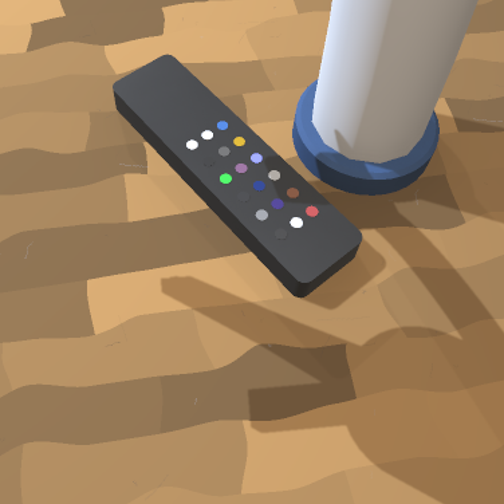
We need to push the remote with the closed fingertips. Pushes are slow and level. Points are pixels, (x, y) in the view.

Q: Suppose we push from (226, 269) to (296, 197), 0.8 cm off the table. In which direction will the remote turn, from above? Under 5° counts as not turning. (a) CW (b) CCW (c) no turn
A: b
